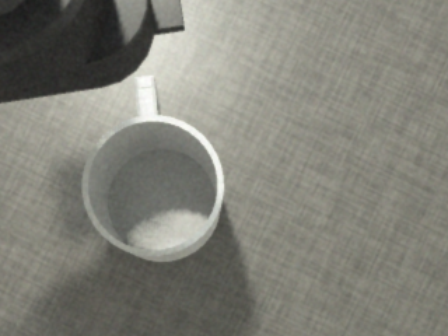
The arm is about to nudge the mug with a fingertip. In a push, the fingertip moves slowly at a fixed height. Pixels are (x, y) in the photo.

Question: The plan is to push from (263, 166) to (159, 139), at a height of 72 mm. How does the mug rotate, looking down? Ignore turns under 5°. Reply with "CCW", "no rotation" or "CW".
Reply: CCW
